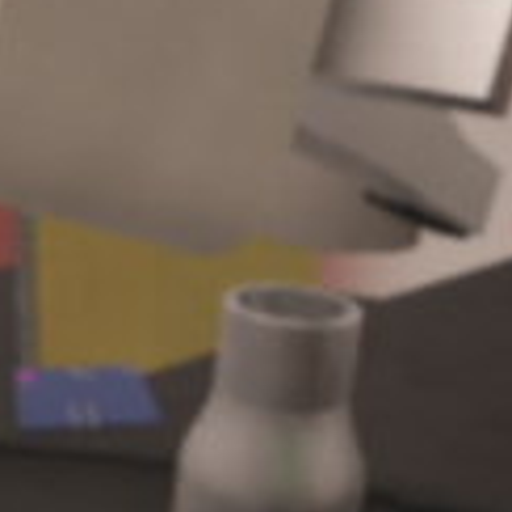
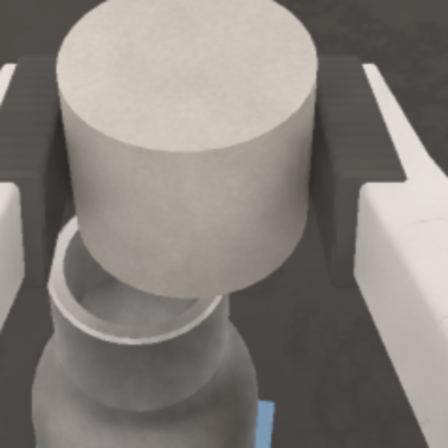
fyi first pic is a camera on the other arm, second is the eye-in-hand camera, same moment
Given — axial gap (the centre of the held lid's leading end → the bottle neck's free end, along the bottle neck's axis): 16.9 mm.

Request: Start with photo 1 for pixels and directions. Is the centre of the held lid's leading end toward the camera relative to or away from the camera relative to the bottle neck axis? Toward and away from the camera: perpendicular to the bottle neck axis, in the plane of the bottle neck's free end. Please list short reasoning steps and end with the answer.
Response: Photo 1: leading end at [333, 235], bottle neck at [292, 303]
Photo 2: leading end at [191, 203], bottle neck at [138, 260]
Let g be the gap along the axis, d the offset away from photo 1's camera, and s the offset to the right in photo 1
s ≈ 6.5 mm
In photo 1 it looks 14.6 mm out along the axis: 0.96 g + 0.28 d = 14.6
In photo 2 it looks 7.8 mm out along the axis: 0.61 g + 0.73 d + 0.31 s = 7.8
Solving: g = 17.1 mm, d = -6.3 mm
=> Toward

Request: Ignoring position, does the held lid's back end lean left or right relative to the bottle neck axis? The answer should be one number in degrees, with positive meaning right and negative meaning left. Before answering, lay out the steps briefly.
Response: Leading end at [333, 235]
10 mm back along its center line: [340, 185]
If it were straight, that would be at [341, 185]
The difference has a component of 0.6 px left
At about 5.04 px/mm, that's 0.6 / 5.04 = 0.1 mm
Its back end leans asin(0.1 / 10) = 1° that way, so its leading end points right
=> -1
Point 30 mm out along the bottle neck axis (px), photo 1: [311, 161]
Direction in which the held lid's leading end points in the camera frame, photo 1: [-0.06, 0.92, 0.38]
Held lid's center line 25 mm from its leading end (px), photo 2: [187, 77]
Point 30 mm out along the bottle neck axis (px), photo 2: [132, 130]
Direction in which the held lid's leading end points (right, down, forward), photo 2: [0.02, 0.80, 0.60]
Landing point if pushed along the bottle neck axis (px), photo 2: [191, 272]
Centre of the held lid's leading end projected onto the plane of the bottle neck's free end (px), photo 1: [322, 315]
